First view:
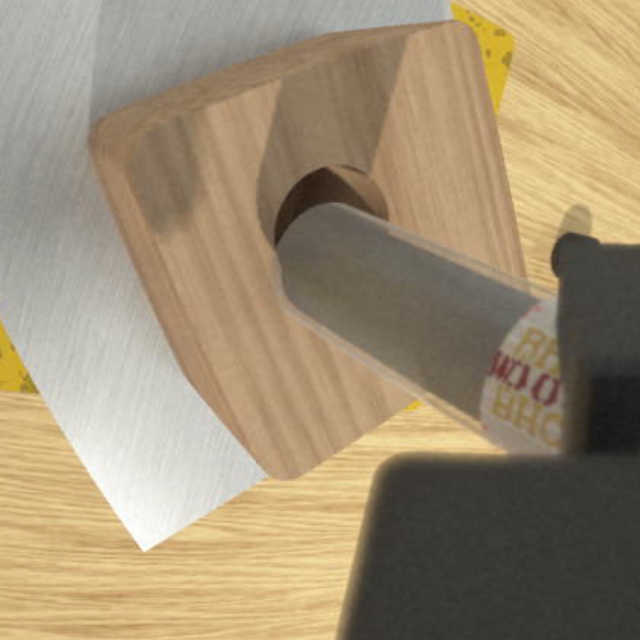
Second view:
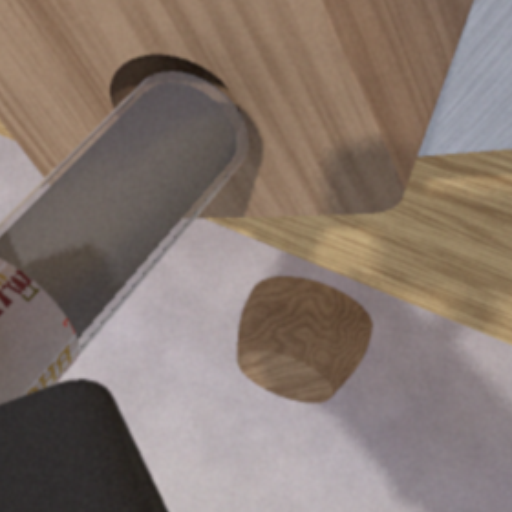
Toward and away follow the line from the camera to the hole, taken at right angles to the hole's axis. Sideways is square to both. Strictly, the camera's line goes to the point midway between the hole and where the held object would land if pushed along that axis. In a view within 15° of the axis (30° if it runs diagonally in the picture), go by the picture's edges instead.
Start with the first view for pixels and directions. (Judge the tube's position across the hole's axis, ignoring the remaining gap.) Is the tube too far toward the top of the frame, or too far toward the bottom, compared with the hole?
Too far toward the bottom

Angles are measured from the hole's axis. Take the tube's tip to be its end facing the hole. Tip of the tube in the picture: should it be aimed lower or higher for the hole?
lower

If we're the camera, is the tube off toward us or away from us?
toward us

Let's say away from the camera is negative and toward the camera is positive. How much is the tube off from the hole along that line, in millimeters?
+5.4 mm

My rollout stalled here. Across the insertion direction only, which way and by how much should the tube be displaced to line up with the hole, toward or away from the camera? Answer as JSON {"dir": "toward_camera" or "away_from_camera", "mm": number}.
{"dir": "away_from_camera", "mm": 5.4}

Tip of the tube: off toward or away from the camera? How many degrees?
Toward, 10.3°
